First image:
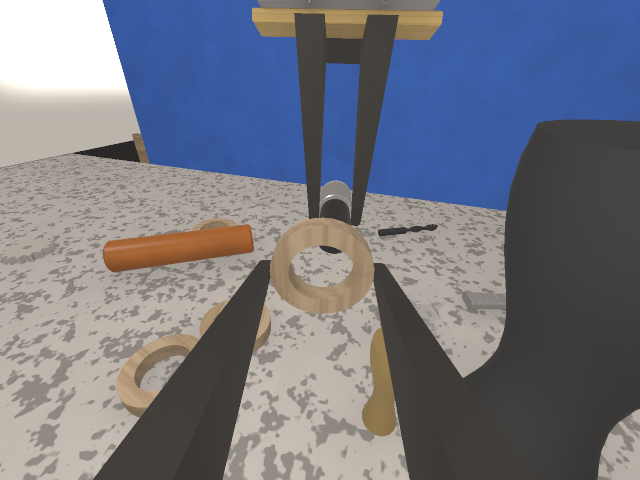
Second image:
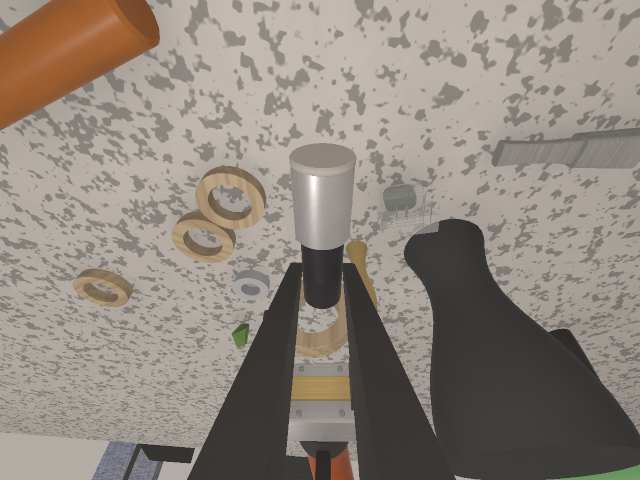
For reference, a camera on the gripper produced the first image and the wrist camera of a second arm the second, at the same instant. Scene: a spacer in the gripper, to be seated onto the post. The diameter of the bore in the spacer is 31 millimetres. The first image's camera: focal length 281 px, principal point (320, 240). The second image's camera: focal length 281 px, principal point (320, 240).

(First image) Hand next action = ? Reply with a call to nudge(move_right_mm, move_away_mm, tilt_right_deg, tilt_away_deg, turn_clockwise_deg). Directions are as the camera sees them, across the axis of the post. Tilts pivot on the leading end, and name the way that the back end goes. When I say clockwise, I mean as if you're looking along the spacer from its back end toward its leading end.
nudge(5.3, -4.4, -2, -2, 0)
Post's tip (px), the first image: (334, 239)
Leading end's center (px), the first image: (322, 262)
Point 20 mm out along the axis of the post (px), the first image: (333, 258)
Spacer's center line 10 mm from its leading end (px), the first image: (321, 273)
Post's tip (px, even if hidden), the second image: (322, 296)
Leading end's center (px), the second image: (313, 309)
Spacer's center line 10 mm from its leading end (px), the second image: (313, 319)
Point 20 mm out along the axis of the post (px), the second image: (322, 318)
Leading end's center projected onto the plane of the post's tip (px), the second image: (312, 290)
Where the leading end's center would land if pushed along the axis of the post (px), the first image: (323, 246)
